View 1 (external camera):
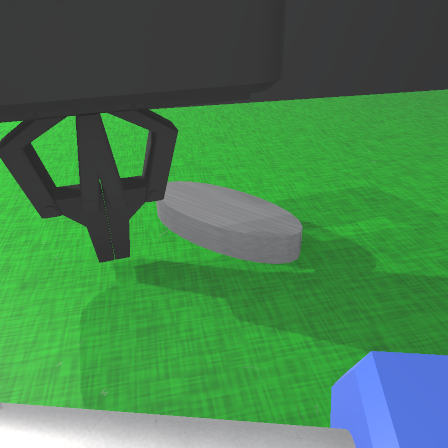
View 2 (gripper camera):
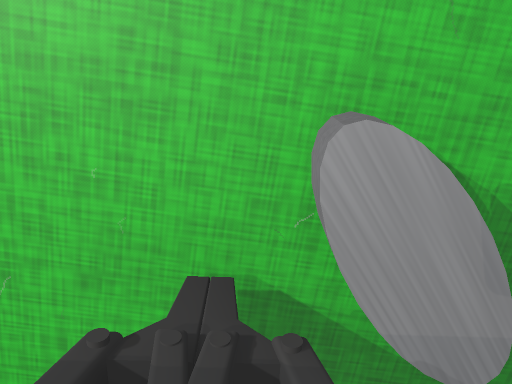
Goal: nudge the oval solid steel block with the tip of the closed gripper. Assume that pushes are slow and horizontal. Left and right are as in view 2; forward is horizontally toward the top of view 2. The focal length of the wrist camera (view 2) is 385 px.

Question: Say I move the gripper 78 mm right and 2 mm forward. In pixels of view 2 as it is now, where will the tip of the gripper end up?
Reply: (481, 289)

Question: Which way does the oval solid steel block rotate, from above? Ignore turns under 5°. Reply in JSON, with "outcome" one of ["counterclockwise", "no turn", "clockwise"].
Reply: {"outcome": "counterclockwise"}
